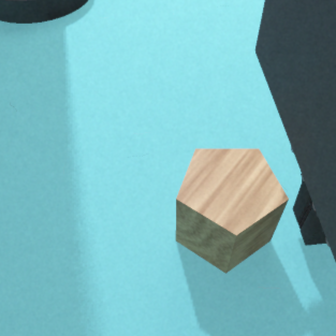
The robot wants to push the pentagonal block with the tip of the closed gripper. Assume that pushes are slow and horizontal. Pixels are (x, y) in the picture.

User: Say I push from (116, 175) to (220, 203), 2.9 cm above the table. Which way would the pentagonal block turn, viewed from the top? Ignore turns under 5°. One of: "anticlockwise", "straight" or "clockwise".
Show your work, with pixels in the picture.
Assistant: In the picture, it goes mostly right.
The center of mass is at (226, 207). Projected to the push's height, it's at (229, 192).
The push's line passes below the center of mass.
Pushing right, below the center of mass, turns it counterclockwise.
Answer: anticlockwise
